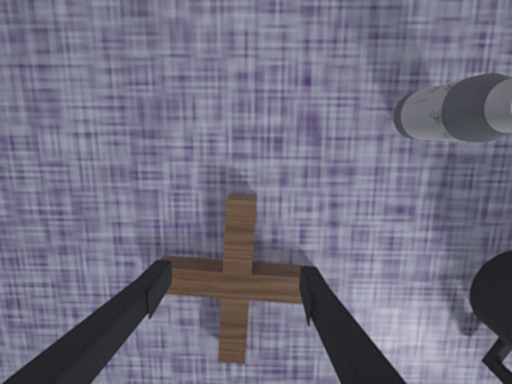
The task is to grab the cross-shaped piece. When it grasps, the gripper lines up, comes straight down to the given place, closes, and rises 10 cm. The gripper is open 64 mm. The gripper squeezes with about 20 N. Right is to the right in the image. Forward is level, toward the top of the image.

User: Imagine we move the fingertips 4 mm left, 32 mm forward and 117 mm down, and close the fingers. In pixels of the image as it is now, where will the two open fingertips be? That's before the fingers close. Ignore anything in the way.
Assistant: [204, 175] and [278, 178]

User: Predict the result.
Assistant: The fingers miss it, and close on air.

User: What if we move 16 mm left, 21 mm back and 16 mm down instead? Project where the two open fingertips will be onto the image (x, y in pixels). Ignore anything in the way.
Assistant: [153, 293] and [266, 298]

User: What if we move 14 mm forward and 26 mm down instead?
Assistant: [183, 228] and [294, 232]
